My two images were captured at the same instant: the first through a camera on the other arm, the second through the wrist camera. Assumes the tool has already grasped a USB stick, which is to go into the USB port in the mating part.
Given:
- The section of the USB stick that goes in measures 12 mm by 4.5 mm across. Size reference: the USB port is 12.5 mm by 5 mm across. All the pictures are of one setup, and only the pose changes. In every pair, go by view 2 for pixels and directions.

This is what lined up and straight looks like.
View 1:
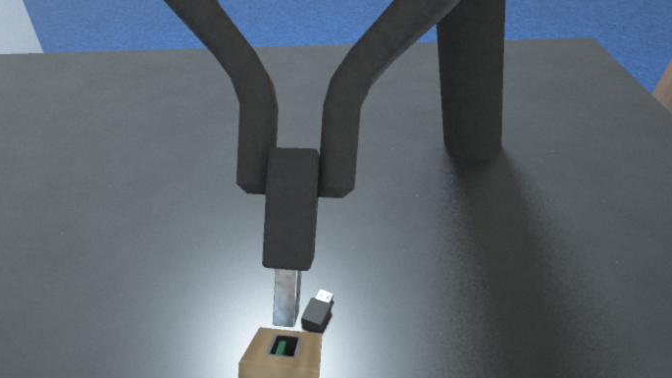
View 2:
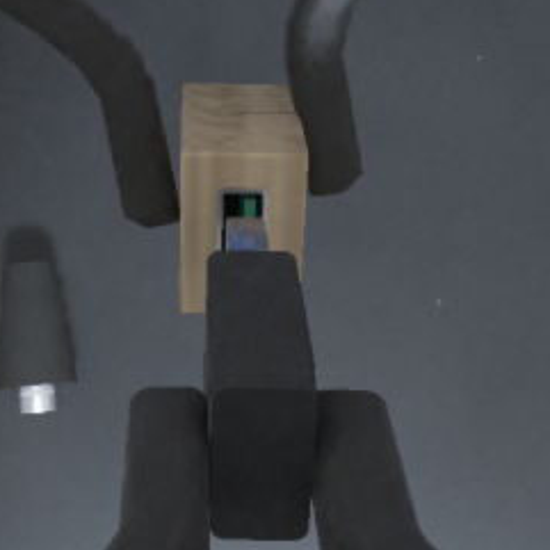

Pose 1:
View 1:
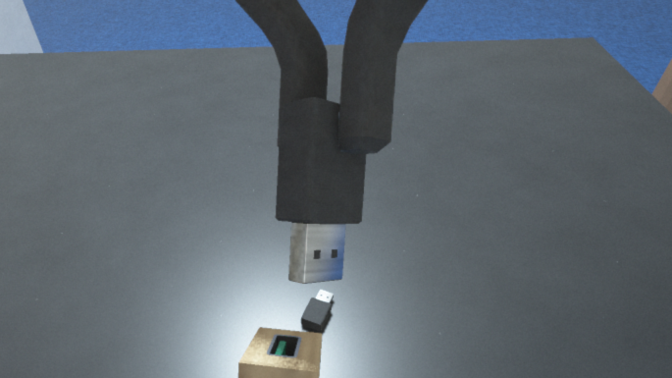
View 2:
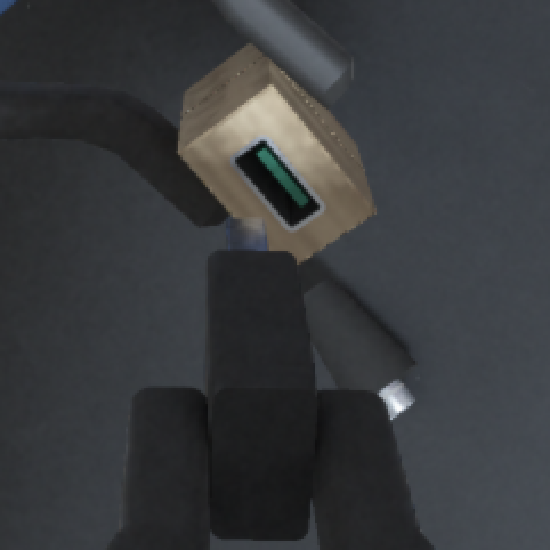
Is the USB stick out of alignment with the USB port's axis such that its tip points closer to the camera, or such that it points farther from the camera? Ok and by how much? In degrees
closer, 1 degree
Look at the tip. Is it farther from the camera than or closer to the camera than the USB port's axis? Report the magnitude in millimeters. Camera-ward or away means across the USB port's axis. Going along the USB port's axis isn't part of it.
farther, 3 mm
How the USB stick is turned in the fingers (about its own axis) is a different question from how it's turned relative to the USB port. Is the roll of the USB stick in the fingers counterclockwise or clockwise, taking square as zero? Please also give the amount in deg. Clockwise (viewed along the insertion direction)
0 degrees
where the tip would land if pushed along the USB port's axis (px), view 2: [242, 206]
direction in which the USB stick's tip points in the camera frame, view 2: [0.02, -0.38, 0.93]

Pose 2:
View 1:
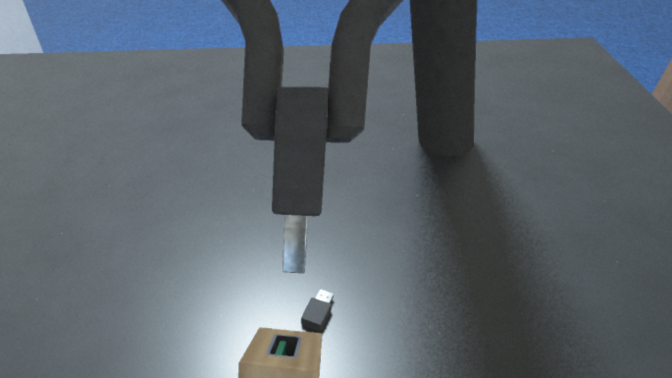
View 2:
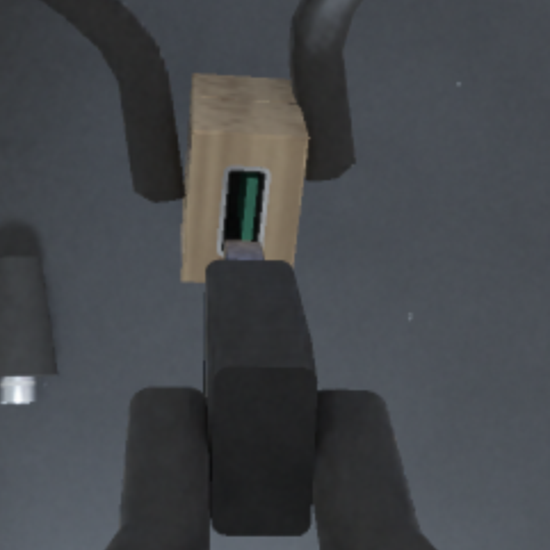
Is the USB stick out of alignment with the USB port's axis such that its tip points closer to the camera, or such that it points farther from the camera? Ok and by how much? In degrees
farther, 6 degrees
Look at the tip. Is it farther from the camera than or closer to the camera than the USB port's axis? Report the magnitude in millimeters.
farther, 1 mm
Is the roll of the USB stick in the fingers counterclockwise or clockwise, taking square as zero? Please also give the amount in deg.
0 degrees
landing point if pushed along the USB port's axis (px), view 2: [235, 221]
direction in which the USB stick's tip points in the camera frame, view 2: [0.01, -0.25, 0.97]

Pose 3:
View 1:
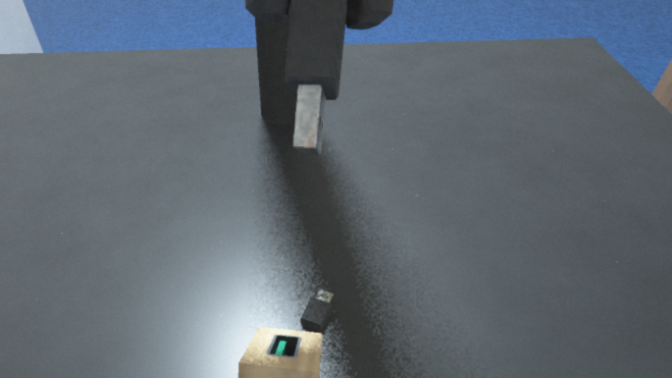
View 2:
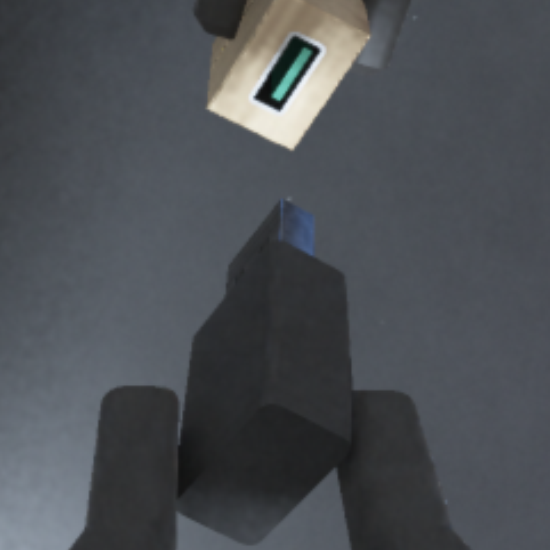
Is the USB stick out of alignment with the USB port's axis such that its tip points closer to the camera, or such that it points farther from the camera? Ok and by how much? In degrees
0 degrees
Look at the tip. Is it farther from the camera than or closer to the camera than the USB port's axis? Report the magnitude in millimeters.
farther, 1 mm
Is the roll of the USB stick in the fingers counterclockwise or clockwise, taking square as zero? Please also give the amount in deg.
clockwise, 30 degrees
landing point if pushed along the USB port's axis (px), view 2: [268, 77]
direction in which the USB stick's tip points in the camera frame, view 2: [0.11, -0.48, 0.87]

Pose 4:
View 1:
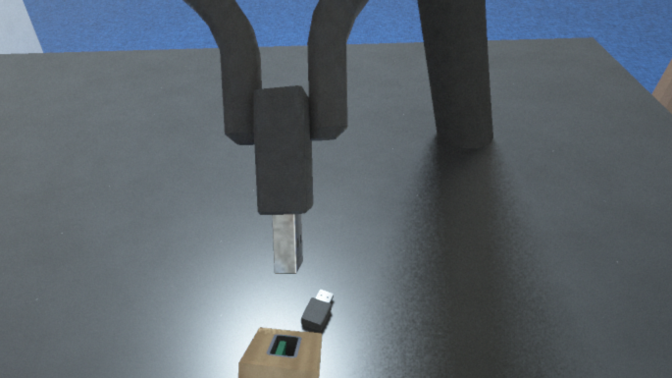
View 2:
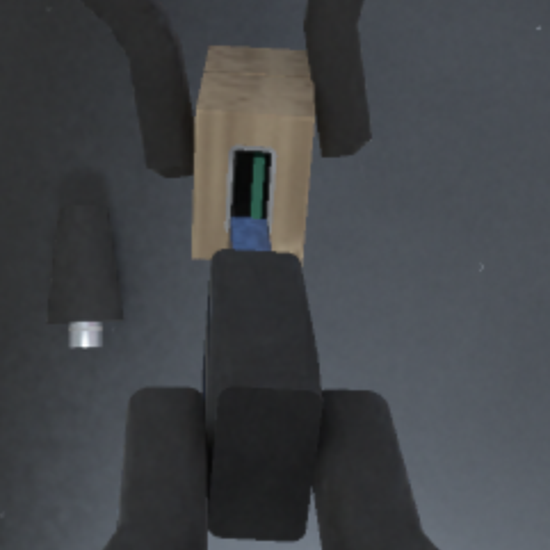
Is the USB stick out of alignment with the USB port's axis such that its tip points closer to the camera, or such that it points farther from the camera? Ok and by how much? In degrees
farther, 3 degrees
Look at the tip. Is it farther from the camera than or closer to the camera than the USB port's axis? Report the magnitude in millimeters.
0 mm
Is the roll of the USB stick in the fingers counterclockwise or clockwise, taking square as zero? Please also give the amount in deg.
clockwise, 3 degrees
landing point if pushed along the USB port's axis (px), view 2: [250, 192]
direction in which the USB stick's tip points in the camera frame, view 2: [0.02, -0.38, 0.93]
